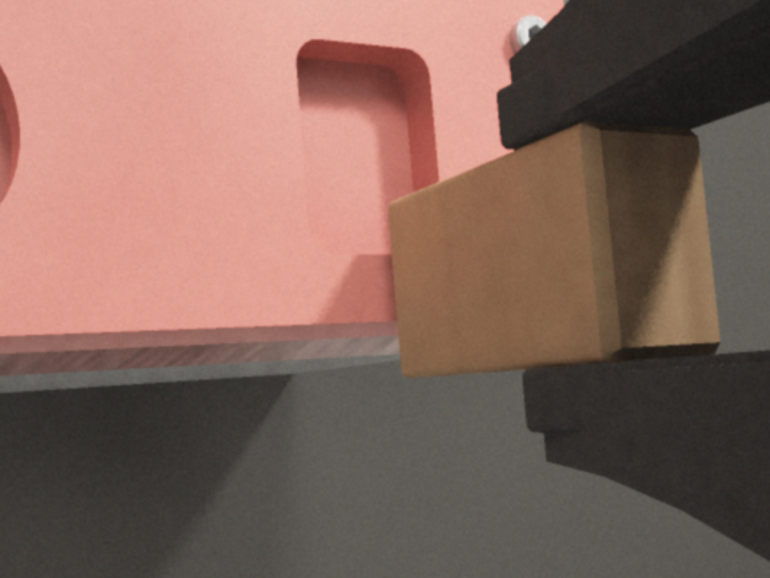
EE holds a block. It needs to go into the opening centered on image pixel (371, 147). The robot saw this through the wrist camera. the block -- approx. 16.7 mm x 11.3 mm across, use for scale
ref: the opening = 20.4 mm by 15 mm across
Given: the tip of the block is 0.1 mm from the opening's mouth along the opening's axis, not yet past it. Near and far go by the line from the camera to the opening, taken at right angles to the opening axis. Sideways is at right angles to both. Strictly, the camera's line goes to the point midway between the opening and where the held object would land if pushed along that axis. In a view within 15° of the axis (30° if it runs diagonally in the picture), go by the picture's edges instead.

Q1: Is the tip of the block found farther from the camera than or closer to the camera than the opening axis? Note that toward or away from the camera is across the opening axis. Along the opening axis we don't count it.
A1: farther
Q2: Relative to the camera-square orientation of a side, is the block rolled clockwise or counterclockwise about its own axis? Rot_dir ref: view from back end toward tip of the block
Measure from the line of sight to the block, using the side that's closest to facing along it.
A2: clockwise
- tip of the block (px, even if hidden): (438, 289)
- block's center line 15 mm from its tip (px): (549, 264)
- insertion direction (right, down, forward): [-0.39, 0.09, 0.92]
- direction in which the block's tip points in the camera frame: [-0.39, 0.09, 0.92]
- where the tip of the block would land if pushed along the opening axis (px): (437, 289)
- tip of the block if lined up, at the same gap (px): (372, 147)
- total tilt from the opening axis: 0 degrees
